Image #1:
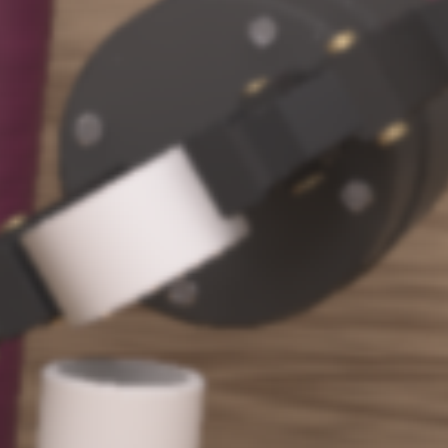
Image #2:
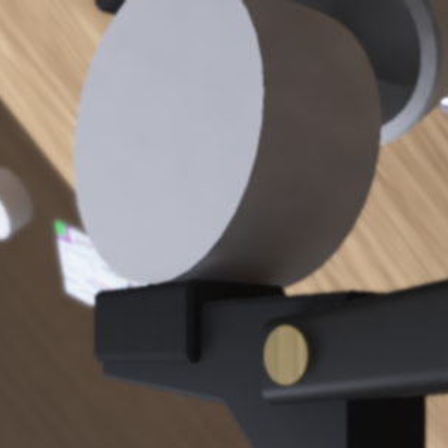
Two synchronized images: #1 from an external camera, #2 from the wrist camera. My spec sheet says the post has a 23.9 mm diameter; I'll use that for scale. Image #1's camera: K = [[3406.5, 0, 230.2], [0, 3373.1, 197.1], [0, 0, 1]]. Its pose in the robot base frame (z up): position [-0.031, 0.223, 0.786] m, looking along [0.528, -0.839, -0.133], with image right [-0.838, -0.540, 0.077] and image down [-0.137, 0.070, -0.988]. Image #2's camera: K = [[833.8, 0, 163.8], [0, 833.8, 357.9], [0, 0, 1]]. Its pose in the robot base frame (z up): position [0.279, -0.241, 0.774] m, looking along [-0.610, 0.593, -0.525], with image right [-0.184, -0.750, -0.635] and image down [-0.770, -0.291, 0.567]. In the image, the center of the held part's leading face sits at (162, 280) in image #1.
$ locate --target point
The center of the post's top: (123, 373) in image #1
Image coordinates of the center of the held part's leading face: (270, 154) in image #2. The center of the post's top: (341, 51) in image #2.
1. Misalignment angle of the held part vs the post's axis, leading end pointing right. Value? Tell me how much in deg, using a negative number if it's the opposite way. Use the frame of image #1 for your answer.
34.0
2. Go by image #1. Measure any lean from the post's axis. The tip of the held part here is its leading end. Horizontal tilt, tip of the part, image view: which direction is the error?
Right
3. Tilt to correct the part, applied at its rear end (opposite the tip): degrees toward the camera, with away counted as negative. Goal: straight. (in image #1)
6.8°
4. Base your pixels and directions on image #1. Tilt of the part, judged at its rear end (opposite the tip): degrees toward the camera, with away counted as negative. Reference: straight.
-6.8°
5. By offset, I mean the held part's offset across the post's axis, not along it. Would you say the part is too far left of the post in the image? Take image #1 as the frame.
No
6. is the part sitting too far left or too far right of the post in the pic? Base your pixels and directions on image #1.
too far right
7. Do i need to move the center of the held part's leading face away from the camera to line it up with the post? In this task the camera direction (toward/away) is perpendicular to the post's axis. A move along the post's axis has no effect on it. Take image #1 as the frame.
yes
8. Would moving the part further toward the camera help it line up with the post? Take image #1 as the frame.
No
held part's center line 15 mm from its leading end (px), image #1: (111, 191)
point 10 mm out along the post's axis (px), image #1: (128, 307)
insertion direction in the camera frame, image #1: [-0.08, 0.99, 0.13]
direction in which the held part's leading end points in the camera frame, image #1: [0.49, 0.87, 0.02]
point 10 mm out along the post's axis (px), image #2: (292, 86)
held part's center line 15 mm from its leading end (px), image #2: (161, 131)
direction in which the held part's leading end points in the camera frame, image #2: [0.79, 0.00, 0.62]
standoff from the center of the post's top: 15.1 mm
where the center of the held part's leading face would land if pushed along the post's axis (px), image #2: (343, 98)
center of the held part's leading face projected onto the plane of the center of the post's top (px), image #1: (154, 379)
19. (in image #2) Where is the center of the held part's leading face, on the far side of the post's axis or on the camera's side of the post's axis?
far side
